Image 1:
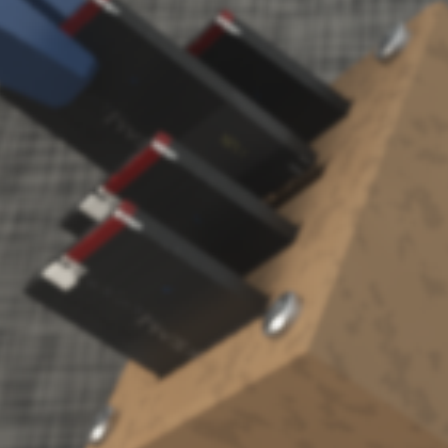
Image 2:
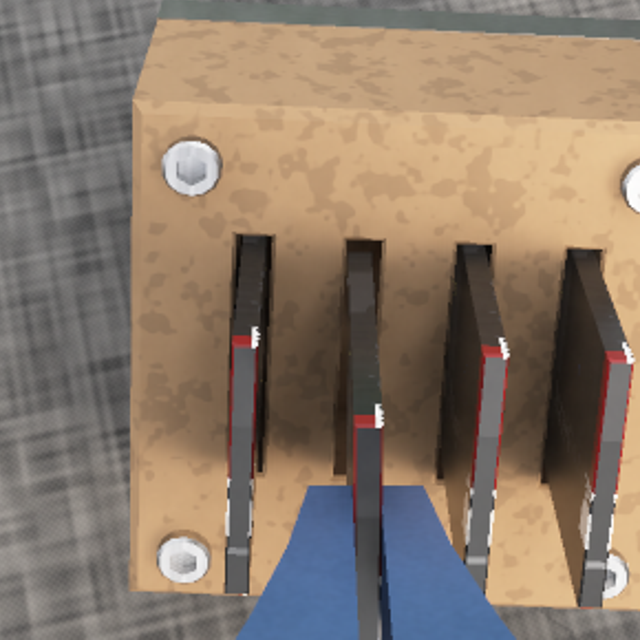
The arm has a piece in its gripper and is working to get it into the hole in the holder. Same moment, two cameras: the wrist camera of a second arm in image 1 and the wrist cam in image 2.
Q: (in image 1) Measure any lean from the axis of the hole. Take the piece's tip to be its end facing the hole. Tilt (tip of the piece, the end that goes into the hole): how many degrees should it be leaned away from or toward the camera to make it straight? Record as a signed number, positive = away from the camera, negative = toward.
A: -2°
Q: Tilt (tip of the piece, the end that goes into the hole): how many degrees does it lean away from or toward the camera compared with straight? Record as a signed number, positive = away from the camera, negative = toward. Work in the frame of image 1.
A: 2°
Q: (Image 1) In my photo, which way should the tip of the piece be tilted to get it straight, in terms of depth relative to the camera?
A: Toward the camera
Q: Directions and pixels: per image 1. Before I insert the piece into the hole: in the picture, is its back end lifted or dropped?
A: Lifted
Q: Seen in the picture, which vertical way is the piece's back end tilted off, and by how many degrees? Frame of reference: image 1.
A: Up, 2°
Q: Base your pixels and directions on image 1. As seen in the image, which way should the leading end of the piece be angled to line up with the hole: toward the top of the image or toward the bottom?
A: top
